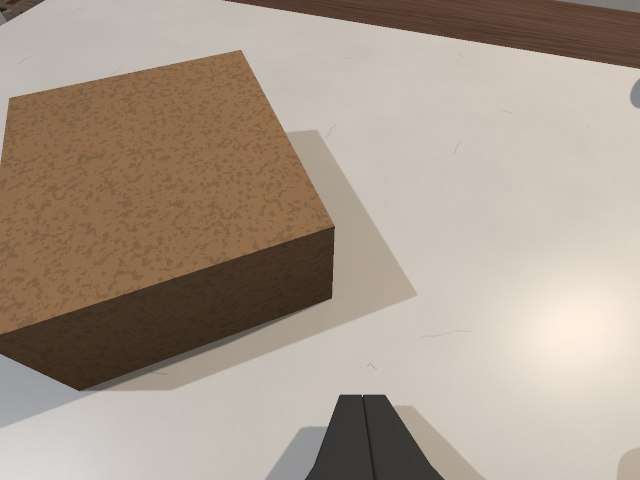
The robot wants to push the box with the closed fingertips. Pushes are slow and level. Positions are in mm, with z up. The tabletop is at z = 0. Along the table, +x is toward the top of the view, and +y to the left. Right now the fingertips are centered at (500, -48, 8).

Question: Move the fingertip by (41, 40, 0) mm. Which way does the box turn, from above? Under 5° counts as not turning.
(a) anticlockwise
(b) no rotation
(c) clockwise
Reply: b
